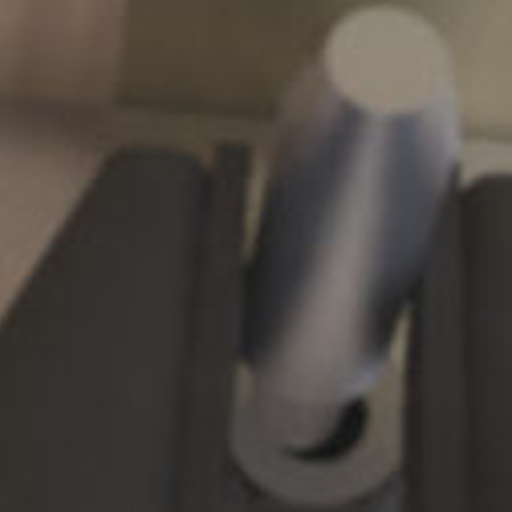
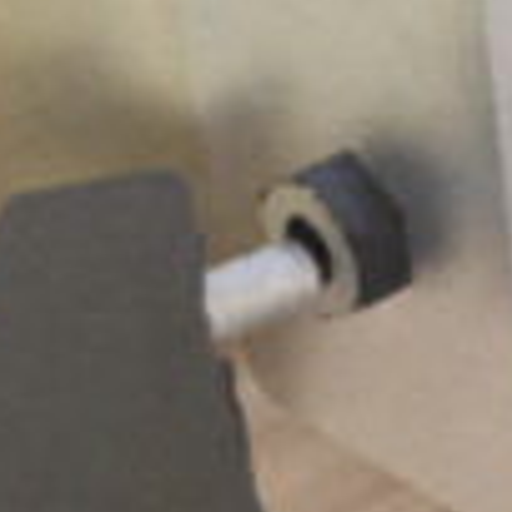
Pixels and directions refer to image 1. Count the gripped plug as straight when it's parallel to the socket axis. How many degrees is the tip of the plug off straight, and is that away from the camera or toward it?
6°, toward the camera
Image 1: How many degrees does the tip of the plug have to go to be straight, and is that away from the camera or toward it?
6°, away from the camera
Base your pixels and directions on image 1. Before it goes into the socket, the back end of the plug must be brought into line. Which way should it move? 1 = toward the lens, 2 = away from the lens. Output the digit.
1
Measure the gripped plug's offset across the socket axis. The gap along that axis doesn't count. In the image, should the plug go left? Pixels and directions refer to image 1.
No
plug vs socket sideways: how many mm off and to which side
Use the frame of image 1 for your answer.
1.4 mm, left
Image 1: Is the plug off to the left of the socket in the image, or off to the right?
It's off to the left.
